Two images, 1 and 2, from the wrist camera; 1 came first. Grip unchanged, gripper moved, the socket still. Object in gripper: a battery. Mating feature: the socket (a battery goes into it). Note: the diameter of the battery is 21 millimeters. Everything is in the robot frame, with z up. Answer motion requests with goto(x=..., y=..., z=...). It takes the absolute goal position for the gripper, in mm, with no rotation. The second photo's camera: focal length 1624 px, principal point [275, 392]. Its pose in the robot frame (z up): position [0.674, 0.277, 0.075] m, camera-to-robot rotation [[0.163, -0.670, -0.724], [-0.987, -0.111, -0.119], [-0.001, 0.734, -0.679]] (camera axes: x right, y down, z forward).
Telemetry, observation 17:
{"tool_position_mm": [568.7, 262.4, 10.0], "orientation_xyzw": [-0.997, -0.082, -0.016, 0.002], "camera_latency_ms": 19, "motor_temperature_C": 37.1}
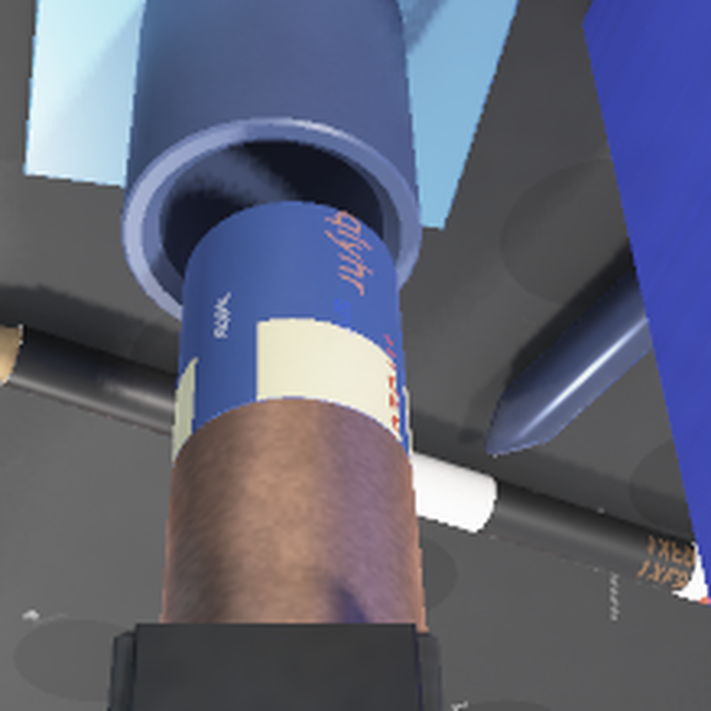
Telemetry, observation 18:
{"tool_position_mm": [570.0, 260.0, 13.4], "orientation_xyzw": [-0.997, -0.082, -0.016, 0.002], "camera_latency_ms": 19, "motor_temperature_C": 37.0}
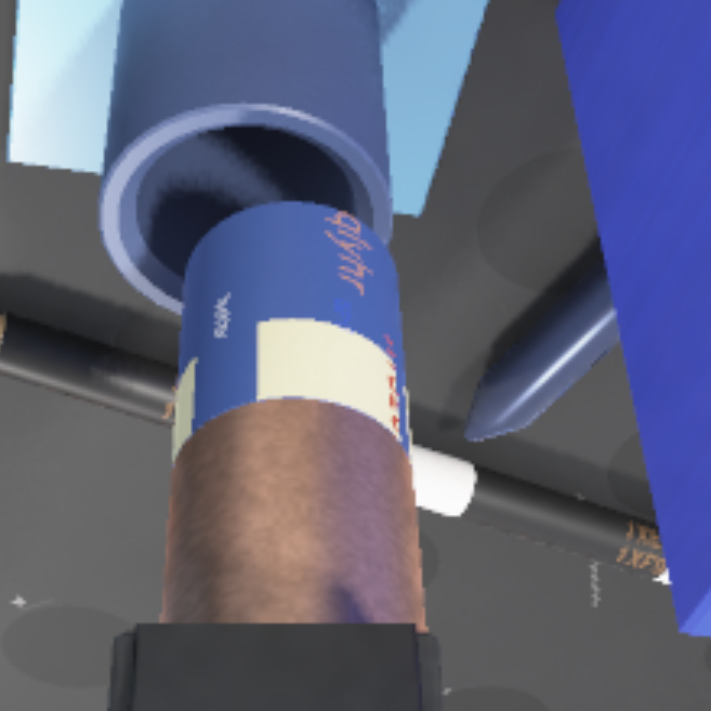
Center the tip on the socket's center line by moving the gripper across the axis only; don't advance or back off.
goto(x=570.8, y=264.7, z=13.4)

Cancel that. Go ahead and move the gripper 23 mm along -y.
goto(x=570.0, y=237.0, z=13.4)

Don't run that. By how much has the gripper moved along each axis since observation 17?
[1.3, -2.4, 3.4]
